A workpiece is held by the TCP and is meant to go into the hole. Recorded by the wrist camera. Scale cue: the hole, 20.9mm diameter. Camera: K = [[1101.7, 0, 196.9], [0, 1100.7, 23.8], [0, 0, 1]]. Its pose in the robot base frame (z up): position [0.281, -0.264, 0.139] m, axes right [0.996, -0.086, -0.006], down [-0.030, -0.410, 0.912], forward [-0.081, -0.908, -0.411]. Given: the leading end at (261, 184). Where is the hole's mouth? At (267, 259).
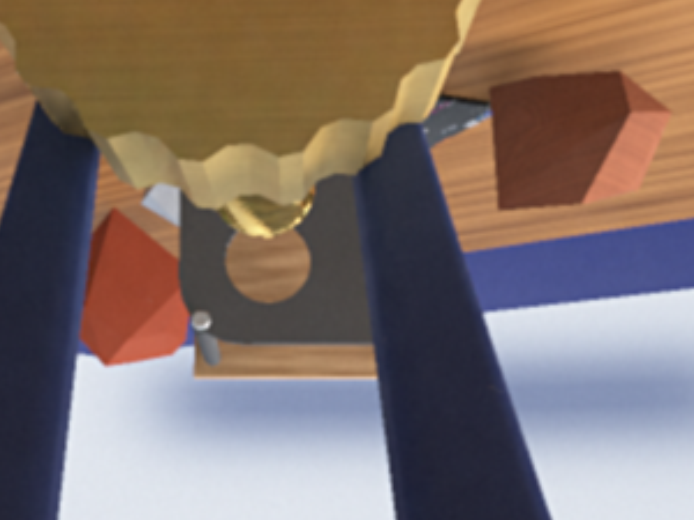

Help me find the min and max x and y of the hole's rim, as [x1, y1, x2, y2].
[225, 218, 310, 302]

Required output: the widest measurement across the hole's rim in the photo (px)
85

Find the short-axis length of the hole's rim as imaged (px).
84

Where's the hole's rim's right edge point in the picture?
(310, 258)

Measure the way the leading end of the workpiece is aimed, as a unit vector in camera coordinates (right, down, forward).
[0.08, 0.36, 0.93]

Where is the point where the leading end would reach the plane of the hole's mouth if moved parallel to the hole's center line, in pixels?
(262, 267)

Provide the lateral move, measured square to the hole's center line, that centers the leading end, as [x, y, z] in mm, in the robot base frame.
[1.3, 0.0, -1.9]

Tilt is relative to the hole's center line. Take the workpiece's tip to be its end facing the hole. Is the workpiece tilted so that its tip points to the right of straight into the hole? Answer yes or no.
yes

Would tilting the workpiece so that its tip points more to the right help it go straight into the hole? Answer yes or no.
no

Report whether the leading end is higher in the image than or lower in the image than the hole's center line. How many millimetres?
1.9 mm lower

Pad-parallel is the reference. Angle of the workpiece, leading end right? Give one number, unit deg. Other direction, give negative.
+3

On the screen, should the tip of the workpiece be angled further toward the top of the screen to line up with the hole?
No

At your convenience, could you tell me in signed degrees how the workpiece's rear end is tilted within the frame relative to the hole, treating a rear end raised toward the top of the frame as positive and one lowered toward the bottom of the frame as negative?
-3°

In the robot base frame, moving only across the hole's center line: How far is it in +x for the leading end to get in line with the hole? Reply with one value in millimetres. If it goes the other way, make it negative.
+1.3

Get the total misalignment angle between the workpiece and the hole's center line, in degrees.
3
